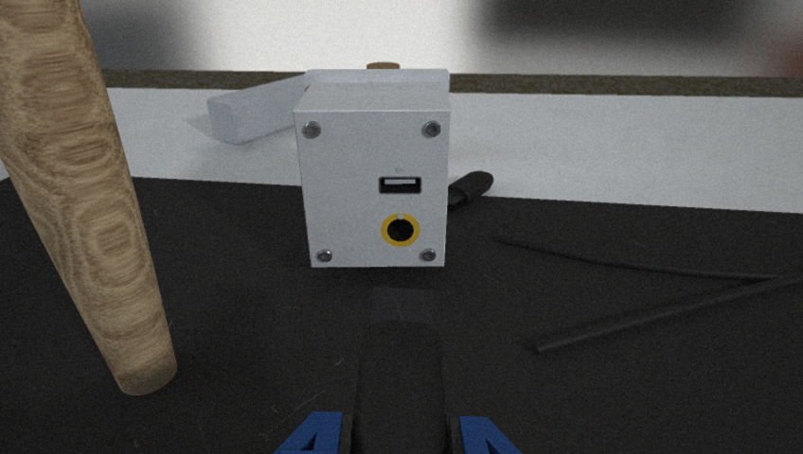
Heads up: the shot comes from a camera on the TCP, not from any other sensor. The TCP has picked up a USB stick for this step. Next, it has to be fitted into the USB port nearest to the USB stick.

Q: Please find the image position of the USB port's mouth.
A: (400, 185)
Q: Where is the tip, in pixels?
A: (402, 296)
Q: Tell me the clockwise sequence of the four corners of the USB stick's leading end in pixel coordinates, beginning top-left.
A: (373, 285), (432, 289), (430, 306), (372, 302)
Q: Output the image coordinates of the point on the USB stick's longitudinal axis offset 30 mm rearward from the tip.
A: (399, 426)
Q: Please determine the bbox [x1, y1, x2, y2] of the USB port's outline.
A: [379, 177, 420, 193]
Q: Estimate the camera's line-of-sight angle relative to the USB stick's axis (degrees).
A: 40°
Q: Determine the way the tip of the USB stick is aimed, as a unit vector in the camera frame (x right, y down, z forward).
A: [0.02, -0.52, 0.85]
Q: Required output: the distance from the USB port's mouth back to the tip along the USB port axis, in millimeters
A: 60 mm
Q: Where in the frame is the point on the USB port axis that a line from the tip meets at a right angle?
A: (402, 305)
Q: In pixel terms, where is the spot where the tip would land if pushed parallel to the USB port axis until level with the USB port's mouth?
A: (400, 178)
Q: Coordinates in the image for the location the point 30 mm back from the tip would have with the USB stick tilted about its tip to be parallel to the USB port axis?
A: (404, 421)
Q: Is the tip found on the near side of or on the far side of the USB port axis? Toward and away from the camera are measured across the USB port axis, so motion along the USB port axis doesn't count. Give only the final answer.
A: Near side
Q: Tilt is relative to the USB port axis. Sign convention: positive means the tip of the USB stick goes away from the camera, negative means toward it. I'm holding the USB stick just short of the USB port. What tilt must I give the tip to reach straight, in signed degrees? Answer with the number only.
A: 2
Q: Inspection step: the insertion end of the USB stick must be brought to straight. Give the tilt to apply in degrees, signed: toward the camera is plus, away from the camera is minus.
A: -2°
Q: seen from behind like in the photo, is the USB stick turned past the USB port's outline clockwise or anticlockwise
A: clockwise
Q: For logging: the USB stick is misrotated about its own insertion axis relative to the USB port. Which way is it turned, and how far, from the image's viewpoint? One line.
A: clockwise 4 degrees
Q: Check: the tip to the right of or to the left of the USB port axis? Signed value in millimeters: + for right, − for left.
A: 0
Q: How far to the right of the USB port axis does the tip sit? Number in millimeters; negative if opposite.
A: 0
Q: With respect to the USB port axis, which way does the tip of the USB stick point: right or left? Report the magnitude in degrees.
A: Right, 1°
